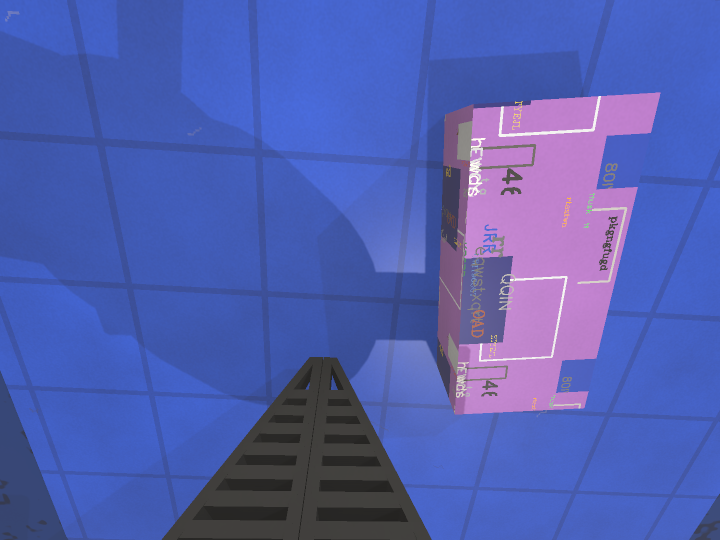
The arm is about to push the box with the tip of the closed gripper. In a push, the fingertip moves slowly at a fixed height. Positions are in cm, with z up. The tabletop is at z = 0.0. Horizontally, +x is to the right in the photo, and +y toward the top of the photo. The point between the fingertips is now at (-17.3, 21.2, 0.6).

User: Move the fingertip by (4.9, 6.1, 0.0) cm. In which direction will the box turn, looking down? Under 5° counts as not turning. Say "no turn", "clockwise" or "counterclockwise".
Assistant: clockwise

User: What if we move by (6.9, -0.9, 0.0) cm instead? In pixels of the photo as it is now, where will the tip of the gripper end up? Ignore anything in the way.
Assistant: (520, 381)
